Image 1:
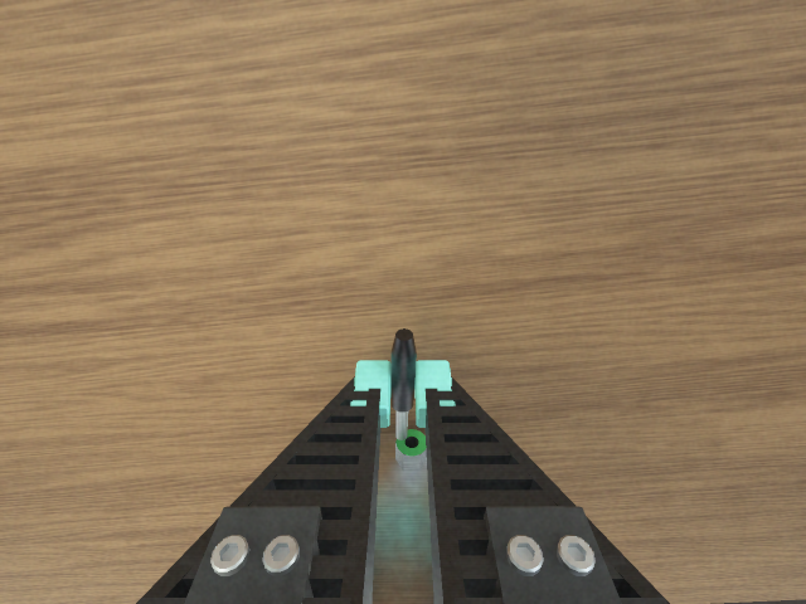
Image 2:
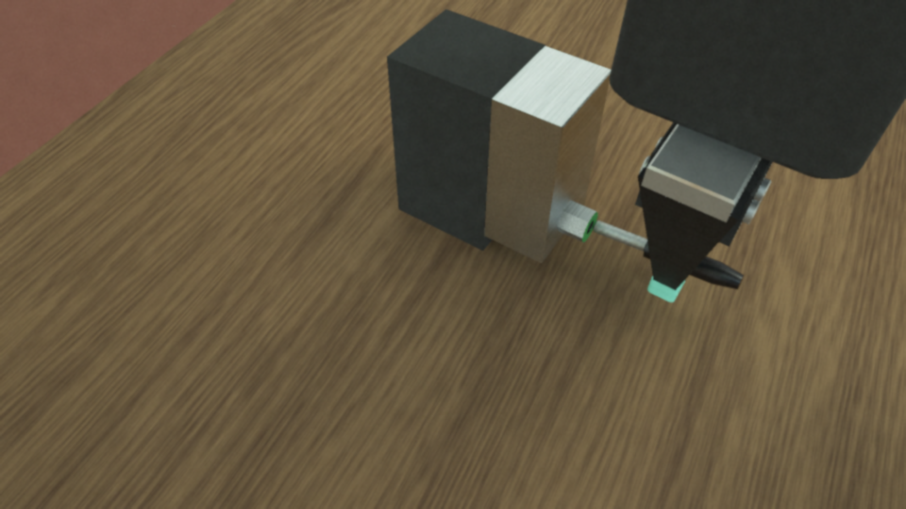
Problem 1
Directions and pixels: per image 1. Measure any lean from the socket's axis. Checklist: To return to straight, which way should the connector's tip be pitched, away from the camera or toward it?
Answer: The tip should be pitched 5° toward the camera.
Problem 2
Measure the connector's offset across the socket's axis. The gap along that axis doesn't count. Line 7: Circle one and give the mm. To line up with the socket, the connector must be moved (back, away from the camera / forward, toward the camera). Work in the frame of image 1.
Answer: Forward, toward the camera, 2.2 mm
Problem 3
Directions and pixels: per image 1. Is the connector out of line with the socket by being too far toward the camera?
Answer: No
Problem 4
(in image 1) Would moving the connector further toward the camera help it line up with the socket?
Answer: Yes
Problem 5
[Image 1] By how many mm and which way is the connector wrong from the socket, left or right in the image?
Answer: 3.5 mm left
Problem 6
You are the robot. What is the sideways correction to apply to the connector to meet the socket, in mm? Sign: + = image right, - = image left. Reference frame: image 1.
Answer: +3.5 mm
